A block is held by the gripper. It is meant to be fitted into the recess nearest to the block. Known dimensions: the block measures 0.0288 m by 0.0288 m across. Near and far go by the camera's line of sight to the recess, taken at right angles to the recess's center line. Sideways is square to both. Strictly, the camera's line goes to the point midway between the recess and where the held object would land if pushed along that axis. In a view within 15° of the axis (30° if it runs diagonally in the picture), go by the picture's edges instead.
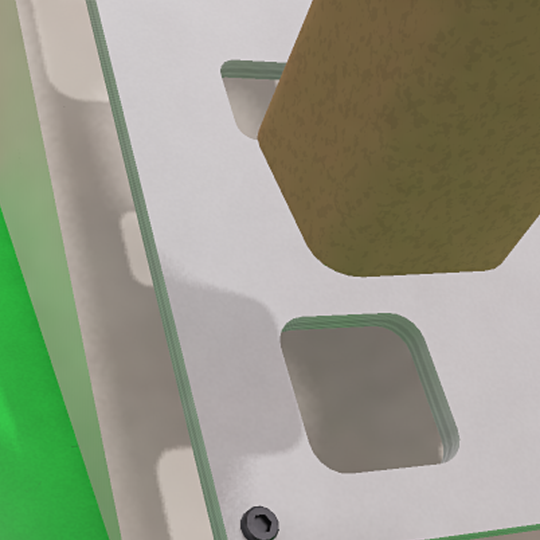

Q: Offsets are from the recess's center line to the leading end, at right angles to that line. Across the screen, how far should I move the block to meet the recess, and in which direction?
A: 19.5 mm to the right
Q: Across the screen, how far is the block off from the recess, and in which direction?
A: 19.5 mm to the left
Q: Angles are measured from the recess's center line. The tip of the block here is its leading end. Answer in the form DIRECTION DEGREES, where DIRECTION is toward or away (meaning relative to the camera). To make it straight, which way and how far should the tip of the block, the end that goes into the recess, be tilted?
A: away 5
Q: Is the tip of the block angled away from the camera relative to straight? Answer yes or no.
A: no
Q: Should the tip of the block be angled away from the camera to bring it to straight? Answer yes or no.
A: yes
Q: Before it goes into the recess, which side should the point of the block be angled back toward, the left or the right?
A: It should be angled back toward the left.
